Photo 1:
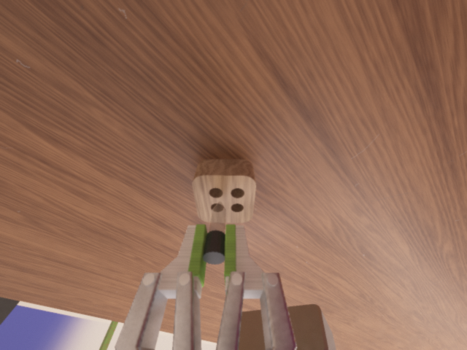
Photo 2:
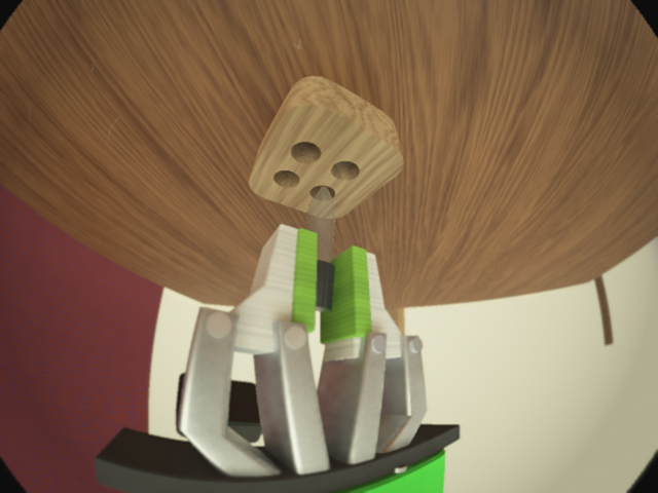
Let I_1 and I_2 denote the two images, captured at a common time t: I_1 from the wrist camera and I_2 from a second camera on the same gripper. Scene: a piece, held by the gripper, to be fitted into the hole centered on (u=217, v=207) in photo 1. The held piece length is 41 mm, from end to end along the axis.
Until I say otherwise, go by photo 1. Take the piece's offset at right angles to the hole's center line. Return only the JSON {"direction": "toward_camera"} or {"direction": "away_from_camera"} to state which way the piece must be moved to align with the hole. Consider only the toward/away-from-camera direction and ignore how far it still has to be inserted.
{"direction": "away_from_camera"}

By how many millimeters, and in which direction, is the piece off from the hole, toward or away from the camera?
8.9 mm toward the camera

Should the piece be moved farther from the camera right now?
Yes

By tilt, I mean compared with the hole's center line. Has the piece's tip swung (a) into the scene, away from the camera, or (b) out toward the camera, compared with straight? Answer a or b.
a

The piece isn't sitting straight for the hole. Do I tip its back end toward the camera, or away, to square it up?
Away

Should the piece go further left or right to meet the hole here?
left
